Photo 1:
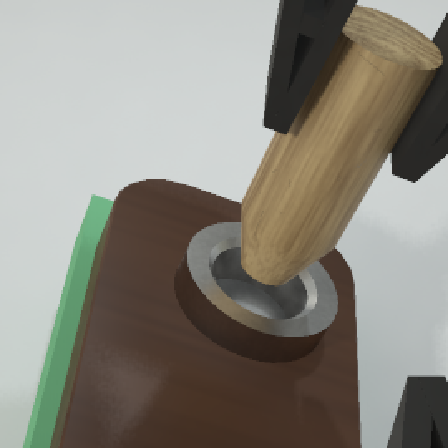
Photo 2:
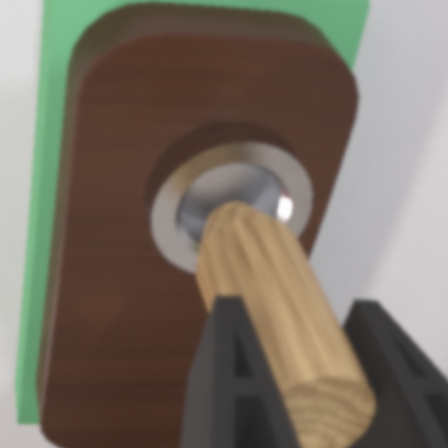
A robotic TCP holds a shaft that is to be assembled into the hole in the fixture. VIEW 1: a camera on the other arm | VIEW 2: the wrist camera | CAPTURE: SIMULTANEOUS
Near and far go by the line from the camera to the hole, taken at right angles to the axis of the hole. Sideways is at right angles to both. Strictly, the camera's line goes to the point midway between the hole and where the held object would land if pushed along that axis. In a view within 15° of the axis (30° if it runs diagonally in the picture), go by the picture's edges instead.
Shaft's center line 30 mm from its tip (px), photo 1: (356, 95)
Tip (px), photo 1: (264, 268)
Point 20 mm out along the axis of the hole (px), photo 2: (270, 308)

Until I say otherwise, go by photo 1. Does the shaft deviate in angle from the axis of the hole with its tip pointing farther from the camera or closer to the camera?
Closer

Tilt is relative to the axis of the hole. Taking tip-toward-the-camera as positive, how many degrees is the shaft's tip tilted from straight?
3 degrees
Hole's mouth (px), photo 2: (233, 213)
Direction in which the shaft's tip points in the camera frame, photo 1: [-0.30, 0.67, 0.68]

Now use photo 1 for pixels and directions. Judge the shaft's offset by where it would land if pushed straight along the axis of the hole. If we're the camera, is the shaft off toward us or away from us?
toward us

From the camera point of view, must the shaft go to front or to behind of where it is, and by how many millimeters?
To behind, 0.7 mm
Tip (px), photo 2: (231, 224)
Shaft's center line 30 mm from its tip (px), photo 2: (293, 370)
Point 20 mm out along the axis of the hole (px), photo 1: (321, 174)
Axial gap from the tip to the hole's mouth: 2.0 mm

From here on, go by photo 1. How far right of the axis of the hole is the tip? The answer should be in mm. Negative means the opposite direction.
-0.5

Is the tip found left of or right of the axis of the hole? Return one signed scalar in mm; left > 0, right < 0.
0.5
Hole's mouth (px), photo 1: (263, 277)
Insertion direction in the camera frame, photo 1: [-0.29, 0.62, 0.72]
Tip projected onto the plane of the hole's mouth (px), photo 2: (228, 215)
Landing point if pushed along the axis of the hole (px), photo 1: (259, 277)

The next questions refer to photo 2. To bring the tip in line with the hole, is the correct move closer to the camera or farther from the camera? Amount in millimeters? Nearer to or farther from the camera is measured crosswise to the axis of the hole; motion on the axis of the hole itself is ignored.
Closer, 0.1 mm

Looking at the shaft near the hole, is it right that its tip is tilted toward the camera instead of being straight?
No

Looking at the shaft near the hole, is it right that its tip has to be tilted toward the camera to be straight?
Yes
